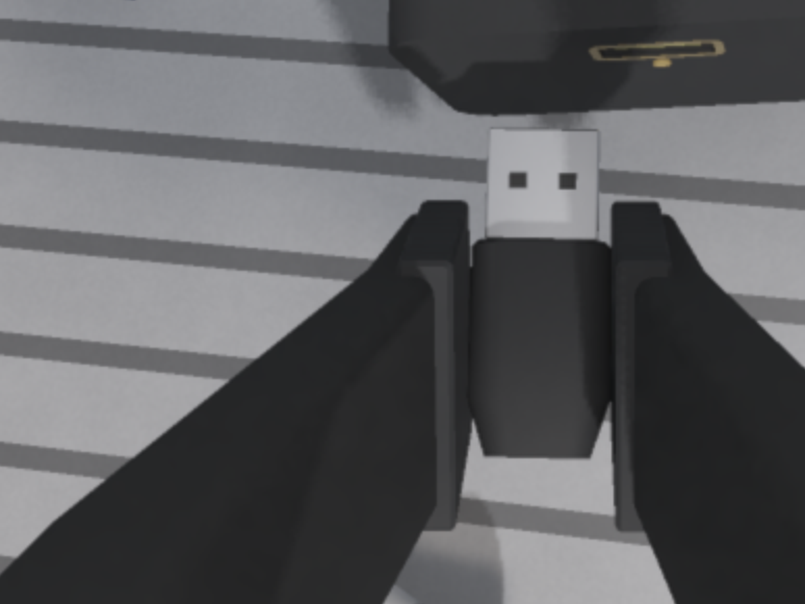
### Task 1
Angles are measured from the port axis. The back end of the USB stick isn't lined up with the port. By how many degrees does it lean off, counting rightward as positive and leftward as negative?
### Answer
-2°
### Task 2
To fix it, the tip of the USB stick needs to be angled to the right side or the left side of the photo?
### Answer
It needs to be angled to the left side.
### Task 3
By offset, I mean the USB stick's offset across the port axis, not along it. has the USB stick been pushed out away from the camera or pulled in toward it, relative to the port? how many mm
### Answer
pulled in toward the camera, 2 mm
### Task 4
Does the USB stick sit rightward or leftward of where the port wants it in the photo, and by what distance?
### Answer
Leftward, 13 mm
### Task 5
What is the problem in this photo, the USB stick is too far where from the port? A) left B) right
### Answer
A
